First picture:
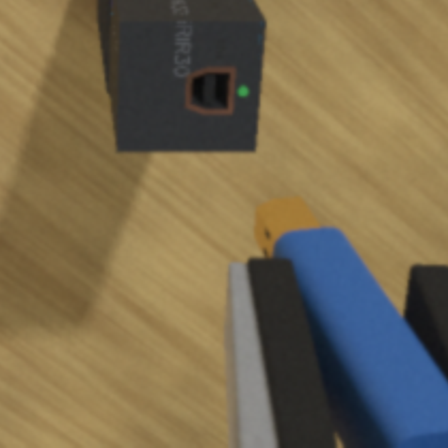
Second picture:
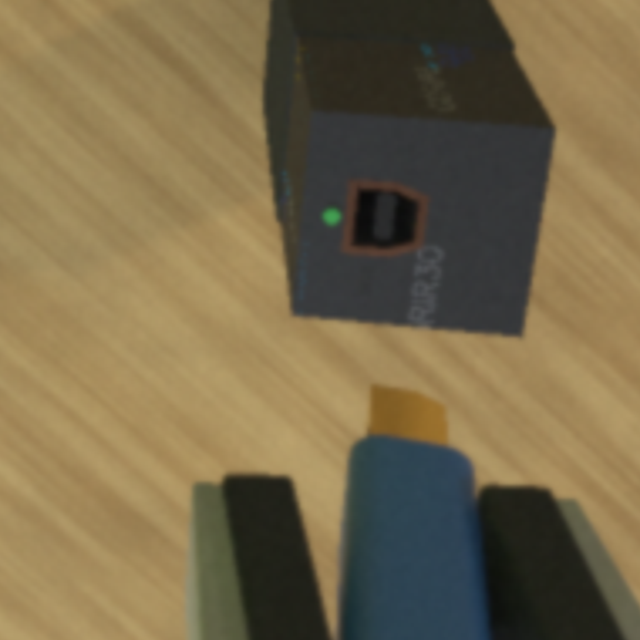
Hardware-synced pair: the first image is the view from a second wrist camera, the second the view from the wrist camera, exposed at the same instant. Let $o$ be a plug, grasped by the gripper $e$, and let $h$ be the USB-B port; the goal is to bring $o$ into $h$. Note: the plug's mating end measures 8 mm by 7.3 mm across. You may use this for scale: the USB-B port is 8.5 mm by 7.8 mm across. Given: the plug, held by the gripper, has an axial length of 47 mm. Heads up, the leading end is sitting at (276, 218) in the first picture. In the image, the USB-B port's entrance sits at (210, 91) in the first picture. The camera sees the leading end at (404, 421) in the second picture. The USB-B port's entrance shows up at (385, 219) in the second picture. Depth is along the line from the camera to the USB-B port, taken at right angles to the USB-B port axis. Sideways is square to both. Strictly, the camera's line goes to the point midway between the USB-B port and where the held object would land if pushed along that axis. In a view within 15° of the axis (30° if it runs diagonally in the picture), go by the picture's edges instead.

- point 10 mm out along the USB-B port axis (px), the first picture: (218, 115)
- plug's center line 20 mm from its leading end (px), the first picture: (328, 305)
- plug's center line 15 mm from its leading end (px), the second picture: (406, 522)
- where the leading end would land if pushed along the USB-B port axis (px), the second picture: (358, 216)
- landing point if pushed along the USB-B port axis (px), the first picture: (226, 91)

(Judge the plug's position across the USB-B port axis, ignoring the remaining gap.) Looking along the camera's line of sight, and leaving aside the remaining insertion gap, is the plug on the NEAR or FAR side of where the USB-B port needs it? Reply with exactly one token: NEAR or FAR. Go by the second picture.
NEAR

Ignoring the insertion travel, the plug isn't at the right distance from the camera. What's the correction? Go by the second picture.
Move it farther from the camera.

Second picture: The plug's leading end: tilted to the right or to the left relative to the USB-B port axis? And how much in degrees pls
7° right

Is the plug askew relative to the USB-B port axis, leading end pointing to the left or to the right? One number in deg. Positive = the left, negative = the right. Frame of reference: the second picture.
-7

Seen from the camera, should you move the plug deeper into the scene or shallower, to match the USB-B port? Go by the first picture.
Shallower

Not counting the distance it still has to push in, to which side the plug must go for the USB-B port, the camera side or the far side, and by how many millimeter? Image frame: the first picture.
To the camera side, 1.3 mm.

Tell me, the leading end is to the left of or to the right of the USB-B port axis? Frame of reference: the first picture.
right

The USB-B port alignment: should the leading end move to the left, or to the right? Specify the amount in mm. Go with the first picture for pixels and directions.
3.1 mm left

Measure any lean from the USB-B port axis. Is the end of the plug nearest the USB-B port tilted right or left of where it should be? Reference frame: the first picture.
left
